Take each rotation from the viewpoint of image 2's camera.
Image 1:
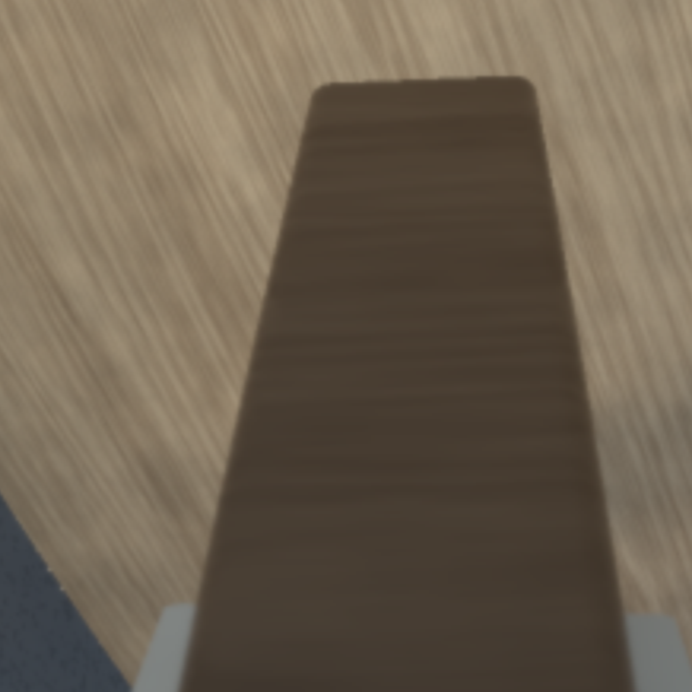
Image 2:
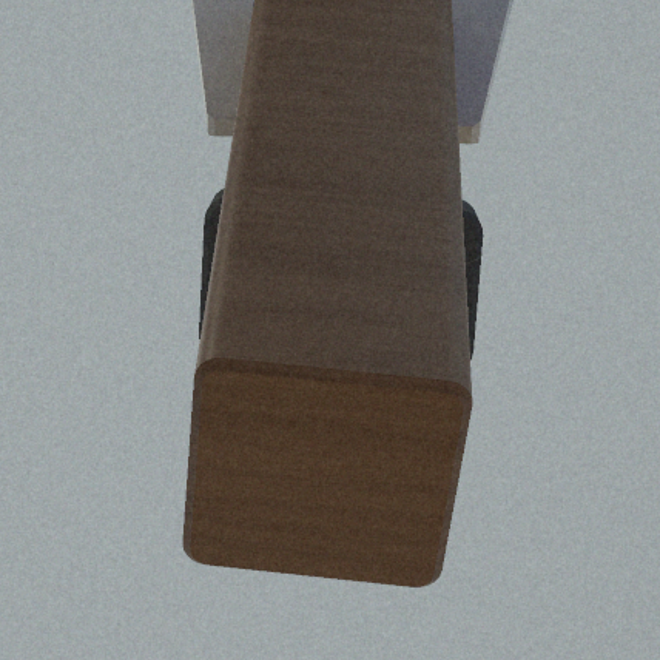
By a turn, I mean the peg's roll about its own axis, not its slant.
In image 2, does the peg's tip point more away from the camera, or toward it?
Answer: Toward

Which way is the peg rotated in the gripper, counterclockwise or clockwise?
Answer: Clockwise

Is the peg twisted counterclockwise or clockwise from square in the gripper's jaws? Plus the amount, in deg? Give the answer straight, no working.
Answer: Clockwise, 4.2 degrees
